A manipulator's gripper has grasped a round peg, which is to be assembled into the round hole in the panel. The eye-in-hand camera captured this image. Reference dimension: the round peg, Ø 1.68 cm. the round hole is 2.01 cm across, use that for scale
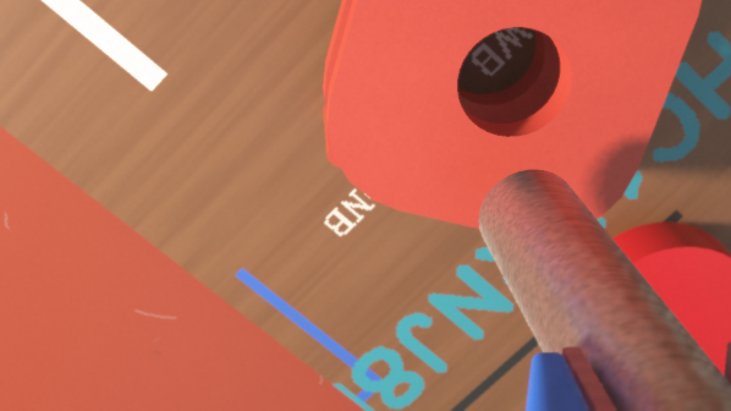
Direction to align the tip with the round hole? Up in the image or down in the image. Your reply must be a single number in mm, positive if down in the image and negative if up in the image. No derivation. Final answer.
-18.9
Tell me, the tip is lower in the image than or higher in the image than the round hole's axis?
lower
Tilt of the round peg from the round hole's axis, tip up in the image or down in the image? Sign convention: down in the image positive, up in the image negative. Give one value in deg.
-0.9
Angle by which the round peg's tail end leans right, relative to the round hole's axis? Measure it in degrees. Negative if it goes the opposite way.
3.1
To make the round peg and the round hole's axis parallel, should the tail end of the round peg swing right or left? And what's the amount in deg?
left, 3.1 degrees
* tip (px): (528,215)
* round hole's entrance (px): (514,82)
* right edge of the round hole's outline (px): (571,82)
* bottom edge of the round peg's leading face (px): (524,260)
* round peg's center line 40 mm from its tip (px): (626,364)
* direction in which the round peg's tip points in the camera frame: [-0.08, -0.31, 0.95]
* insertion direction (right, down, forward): [-0.03, -0.30, 0.95]
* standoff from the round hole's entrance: 13.4 mm
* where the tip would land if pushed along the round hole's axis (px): (509,182)
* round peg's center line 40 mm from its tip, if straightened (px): (609,360)
